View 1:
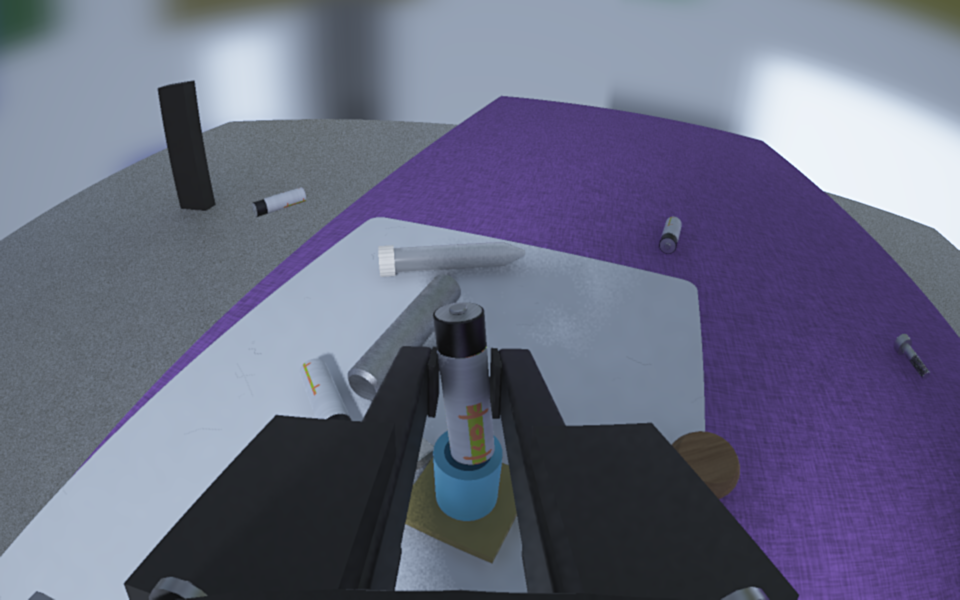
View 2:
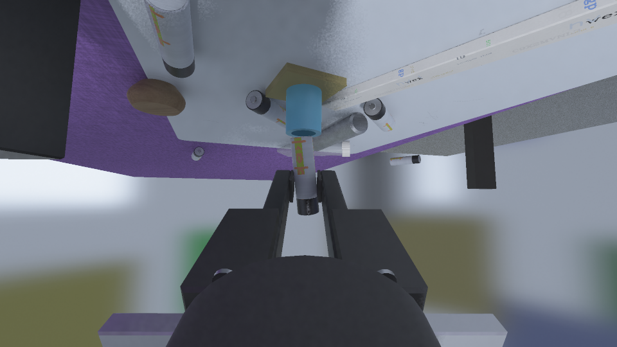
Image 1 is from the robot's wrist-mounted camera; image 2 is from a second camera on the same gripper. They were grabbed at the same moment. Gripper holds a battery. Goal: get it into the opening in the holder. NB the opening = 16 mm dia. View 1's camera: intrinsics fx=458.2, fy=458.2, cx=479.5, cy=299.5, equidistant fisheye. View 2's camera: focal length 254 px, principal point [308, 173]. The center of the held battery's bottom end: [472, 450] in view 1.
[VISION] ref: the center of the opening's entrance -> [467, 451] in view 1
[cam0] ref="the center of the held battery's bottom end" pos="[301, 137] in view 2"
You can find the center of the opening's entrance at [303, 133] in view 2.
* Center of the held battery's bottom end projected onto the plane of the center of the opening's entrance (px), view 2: [301, 132]
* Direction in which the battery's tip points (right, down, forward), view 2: [-0.10, -0.99, -0.11]
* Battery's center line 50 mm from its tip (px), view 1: [458, 311]
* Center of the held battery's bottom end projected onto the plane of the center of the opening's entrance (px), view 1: [472, 455]
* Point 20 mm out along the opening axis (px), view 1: [469, 412]
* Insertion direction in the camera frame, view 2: [0.01, -1.00, 0.10]

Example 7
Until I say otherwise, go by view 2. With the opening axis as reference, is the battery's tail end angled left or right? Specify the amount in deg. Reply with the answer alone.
Right, 6 deg

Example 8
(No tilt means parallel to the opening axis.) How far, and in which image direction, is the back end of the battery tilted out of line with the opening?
6° to the right
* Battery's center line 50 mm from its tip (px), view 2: [308, 212]
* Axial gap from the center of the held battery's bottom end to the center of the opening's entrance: 2.7 mm

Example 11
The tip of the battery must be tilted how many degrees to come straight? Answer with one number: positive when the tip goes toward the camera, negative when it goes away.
-12°

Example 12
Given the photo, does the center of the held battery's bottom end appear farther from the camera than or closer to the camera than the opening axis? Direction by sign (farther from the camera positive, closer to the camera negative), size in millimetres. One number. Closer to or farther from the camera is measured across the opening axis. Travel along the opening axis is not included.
-1.5

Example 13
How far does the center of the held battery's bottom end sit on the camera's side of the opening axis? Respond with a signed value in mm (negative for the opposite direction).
1.5
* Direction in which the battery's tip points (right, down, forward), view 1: [0.07, 0.92, 0.38]
